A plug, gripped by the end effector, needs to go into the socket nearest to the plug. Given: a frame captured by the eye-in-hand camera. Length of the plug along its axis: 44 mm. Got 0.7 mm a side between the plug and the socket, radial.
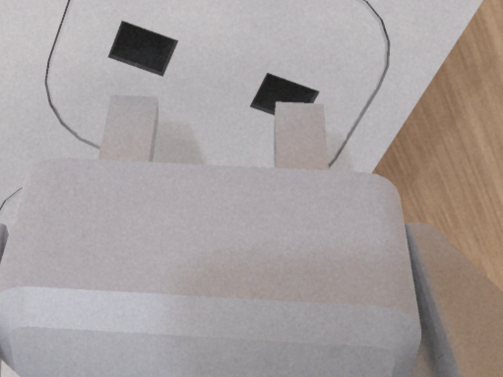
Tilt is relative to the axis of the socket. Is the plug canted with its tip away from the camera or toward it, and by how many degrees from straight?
Tip toward the camera, 5°
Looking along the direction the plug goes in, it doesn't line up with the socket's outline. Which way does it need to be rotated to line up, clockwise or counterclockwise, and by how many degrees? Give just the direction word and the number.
clockwise 21
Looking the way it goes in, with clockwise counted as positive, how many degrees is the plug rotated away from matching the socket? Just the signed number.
-21
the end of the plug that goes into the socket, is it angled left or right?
right
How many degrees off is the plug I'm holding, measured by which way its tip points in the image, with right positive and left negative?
4°
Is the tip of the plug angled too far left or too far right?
Too far right
